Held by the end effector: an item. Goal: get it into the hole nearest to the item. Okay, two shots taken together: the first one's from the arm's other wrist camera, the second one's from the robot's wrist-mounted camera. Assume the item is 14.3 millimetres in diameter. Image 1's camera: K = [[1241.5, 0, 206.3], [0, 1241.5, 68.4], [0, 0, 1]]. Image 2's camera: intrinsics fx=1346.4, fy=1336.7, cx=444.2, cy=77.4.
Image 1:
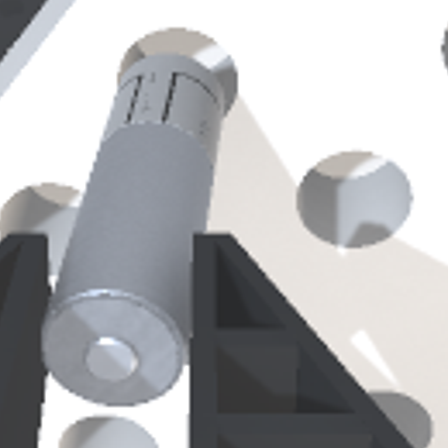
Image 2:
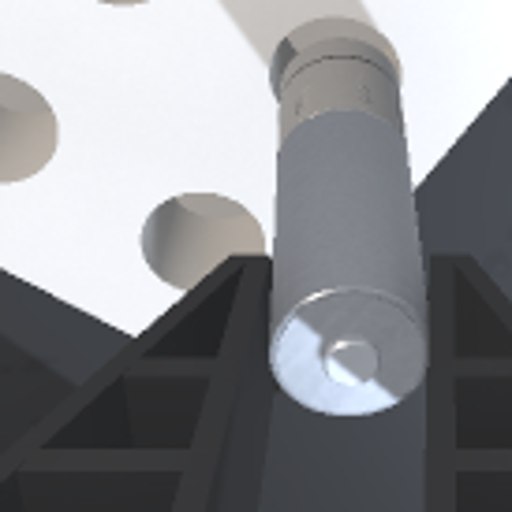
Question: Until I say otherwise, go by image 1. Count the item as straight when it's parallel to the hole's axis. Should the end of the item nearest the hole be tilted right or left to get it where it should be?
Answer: left
